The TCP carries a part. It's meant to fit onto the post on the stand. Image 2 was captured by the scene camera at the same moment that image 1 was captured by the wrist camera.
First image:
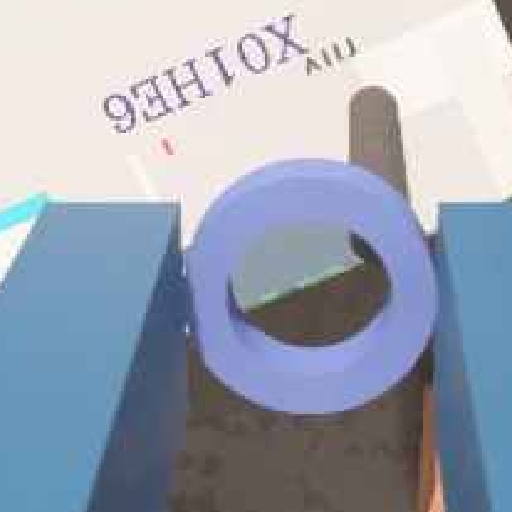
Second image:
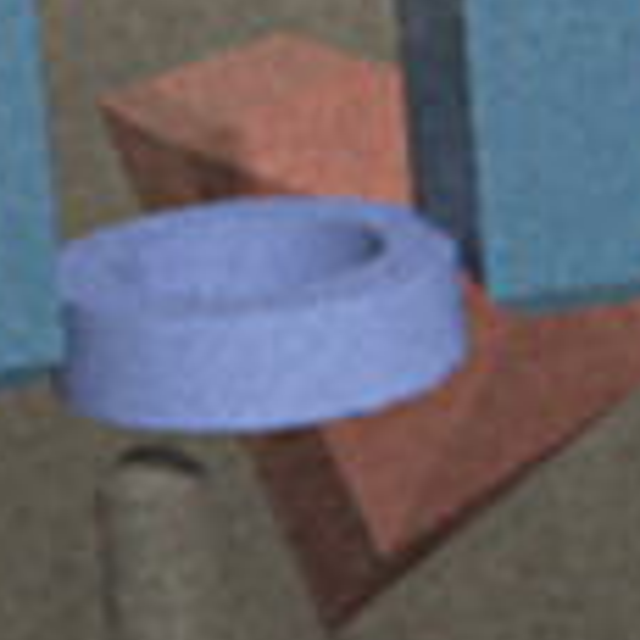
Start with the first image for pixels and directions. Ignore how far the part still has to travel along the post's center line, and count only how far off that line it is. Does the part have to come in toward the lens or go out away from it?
in
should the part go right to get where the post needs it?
yes
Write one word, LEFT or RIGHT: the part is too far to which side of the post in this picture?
LEFT
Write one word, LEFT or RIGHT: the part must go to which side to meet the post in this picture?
RIGHT
